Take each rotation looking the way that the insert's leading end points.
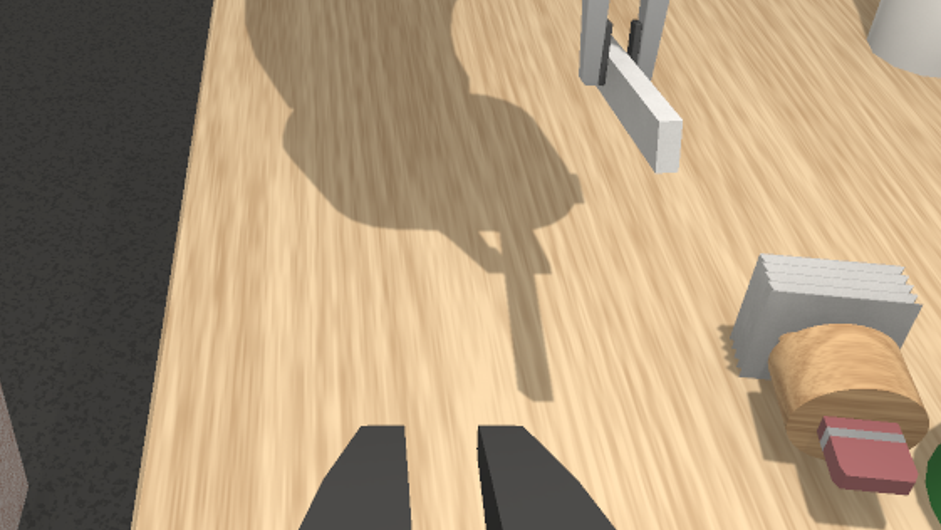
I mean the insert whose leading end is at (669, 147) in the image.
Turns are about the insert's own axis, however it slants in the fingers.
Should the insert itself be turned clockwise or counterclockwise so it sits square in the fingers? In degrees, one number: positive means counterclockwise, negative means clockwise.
+5

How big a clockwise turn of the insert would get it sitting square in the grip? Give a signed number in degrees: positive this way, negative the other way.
-5
